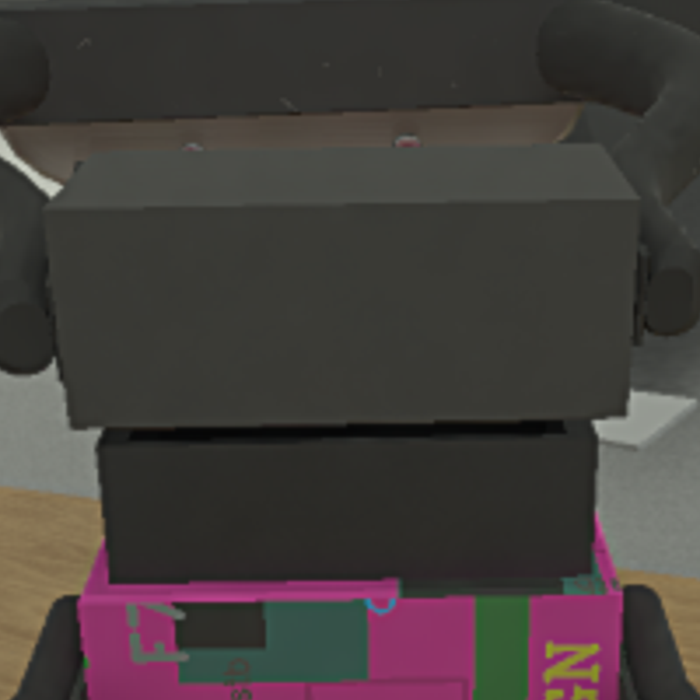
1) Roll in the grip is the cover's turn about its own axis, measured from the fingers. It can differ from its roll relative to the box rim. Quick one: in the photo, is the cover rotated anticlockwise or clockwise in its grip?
It's rotated clockwise in its grip.
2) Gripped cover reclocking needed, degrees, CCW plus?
+5.9°
